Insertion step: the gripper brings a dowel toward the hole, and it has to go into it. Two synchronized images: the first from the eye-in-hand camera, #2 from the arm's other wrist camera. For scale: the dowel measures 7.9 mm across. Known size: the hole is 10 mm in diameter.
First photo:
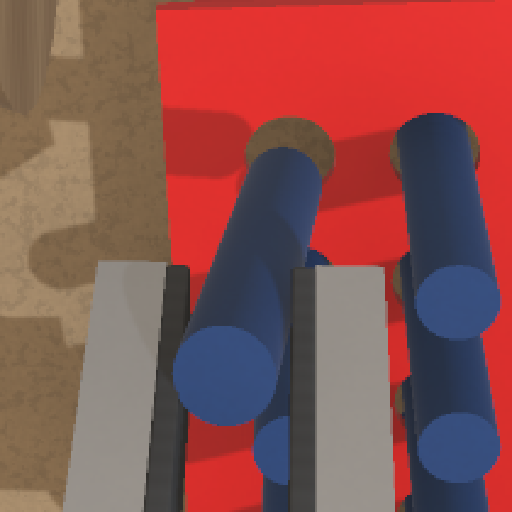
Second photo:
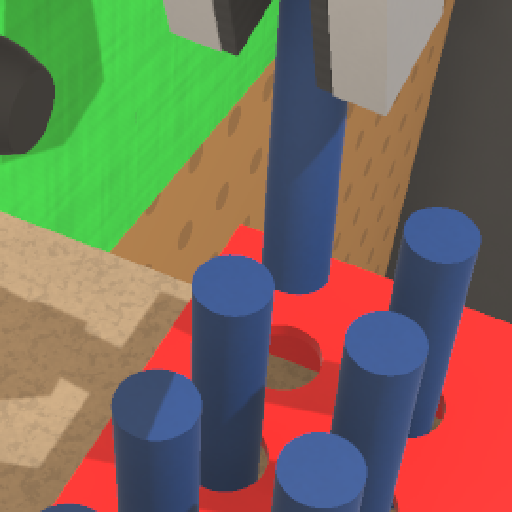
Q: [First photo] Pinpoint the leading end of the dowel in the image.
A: (283, 185)

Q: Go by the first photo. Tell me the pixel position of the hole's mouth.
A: (290, 157)

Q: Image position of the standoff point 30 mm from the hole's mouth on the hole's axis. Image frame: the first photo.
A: (287, 314)

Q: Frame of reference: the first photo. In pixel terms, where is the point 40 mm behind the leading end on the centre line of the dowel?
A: (234, 344)

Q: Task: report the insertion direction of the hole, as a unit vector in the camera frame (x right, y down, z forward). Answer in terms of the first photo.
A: [0.02, -0.29, 0.96]

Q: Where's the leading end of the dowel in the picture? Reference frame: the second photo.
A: (294, 273)

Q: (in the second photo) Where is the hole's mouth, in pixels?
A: (281, 356)

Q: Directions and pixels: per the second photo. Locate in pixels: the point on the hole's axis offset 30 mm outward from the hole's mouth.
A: (299, 173)

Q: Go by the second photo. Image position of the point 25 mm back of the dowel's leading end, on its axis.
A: (312, 76)

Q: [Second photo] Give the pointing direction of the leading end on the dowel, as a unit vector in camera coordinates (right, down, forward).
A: [-0.11, 0.77, 0.63]

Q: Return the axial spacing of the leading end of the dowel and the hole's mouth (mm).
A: 11.5 mm

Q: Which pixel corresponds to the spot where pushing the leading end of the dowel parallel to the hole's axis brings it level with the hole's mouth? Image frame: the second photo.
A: (288, 337)

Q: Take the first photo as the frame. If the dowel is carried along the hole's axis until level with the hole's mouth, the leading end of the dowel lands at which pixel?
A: (284, 132)

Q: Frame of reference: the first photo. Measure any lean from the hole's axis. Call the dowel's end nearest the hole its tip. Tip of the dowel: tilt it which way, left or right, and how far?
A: 5° to the left

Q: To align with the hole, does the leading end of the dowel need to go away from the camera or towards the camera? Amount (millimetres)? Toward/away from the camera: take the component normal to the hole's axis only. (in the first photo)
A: Away, 3.0 mm

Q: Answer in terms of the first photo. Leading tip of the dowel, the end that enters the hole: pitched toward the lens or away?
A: Away

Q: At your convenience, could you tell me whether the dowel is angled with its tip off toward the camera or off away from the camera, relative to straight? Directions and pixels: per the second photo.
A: Toward
